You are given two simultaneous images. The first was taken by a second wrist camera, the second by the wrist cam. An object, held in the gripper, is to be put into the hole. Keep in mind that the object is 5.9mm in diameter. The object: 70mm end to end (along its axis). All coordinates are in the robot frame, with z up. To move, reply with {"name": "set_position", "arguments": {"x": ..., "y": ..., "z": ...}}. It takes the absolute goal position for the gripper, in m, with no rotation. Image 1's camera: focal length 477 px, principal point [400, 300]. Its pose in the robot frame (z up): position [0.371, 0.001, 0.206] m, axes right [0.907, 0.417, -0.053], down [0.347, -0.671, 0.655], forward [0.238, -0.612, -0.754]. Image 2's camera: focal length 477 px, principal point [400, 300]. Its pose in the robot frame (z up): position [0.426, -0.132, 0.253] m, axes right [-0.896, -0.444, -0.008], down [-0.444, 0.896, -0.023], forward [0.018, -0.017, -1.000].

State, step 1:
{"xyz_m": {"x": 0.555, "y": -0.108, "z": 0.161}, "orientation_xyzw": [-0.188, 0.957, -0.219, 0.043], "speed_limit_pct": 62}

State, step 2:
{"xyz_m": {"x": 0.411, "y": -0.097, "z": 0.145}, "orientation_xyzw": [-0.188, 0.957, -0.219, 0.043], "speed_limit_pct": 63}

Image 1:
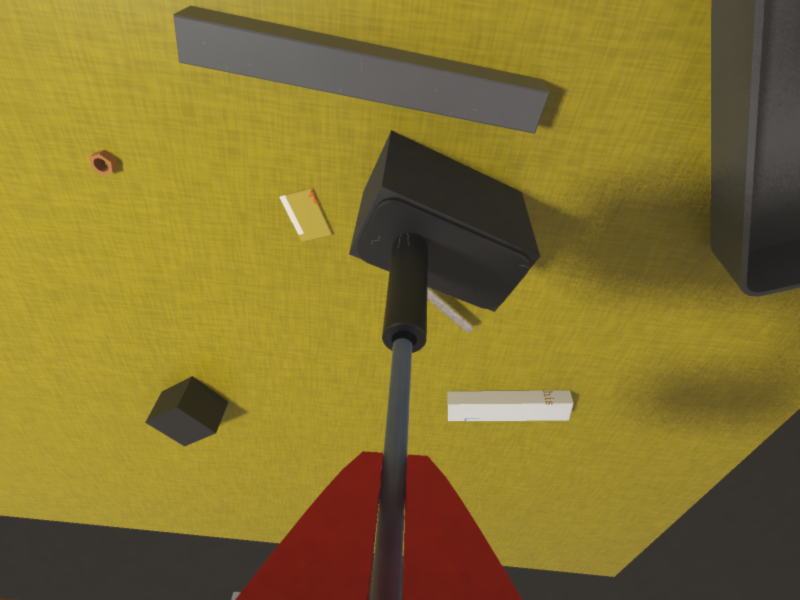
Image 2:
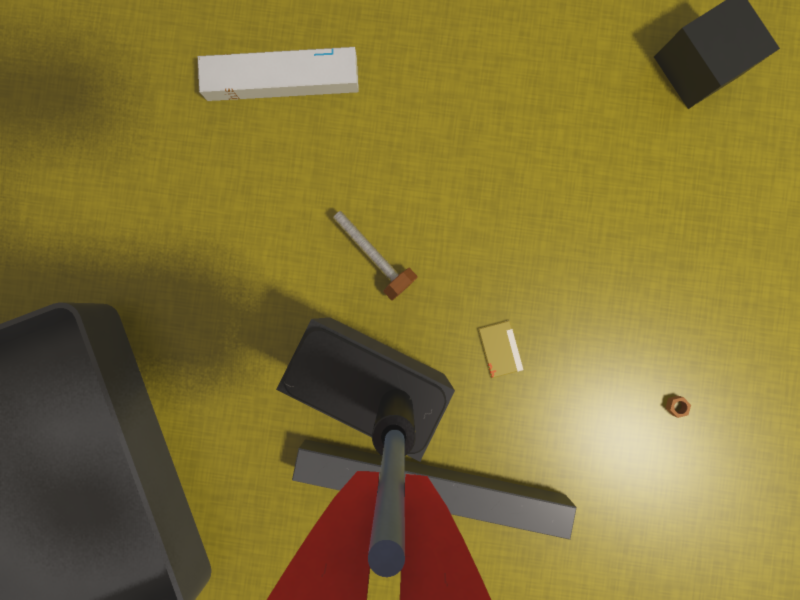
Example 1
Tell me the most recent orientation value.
[-0.188, 0.957, -0.219, 0.043]

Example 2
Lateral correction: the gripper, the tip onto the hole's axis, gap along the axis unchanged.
{"name": "set_position", "arguments": {"x": 0.411, "y": -0.097, "z": 0.145}}

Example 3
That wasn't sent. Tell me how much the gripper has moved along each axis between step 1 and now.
{"x": -0.144, "y": 0.011, "z": -0.016}

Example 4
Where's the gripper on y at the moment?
-0.097 m

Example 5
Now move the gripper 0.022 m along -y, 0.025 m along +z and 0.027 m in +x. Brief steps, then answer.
Now at {"x": 0.411, "y": -0.097, "z": 0.145}
Move by {"x": 0.027, "y": -0.022, "z": 0.025}
x: 0.411 + 0.027 = 0.438
y: -0.097 - 0.022 = -0.119
z: 0.145 + 0.025 = 0.170
Answer: {"name": "set_position", "arguments": {"x": 0.438, "y": -0.119, "z": 0.170}}
